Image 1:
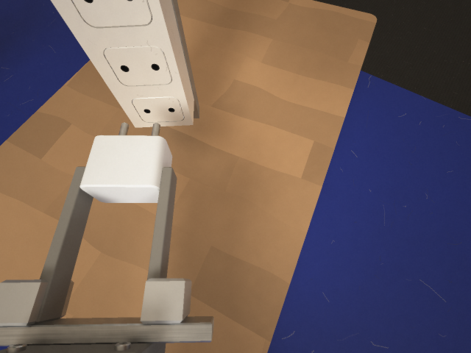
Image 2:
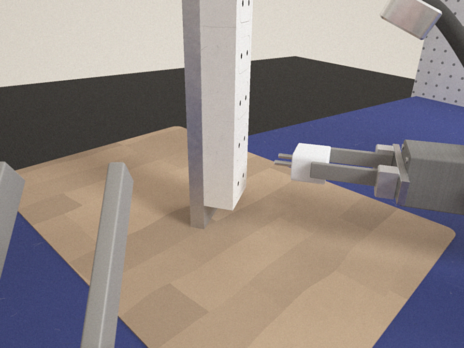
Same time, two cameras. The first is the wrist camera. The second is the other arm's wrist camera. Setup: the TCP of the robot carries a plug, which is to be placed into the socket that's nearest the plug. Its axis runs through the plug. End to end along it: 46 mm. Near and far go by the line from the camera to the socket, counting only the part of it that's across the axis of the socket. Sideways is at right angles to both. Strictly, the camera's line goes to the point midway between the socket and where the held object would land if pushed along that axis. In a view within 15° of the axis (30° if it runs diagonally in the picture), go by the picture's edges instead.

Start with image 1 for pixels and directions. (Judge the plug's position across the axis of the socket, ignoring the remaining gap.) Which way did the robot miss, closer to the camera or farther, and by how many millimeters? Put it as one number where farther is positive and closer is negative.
+11.2 mm
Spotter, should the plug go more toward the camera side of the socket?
Yes
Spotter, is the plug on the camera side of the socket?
No
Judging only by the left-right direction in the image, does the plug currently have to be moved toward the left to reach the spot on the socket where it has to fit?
Yes
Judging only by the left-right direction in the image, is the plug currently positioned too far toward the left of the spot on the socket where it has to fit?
No
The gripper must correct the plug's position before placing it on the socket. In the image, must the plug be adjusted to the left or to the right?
To the left
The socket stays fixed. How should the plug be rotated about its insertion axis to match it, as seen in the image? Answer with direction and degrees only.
counterclockwise 3 degrees
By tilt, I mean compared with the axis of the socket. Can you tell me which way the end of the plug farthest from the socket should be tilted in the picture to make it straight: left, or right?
Right
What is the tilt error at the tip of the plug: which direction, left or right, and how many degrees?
Right, 2°
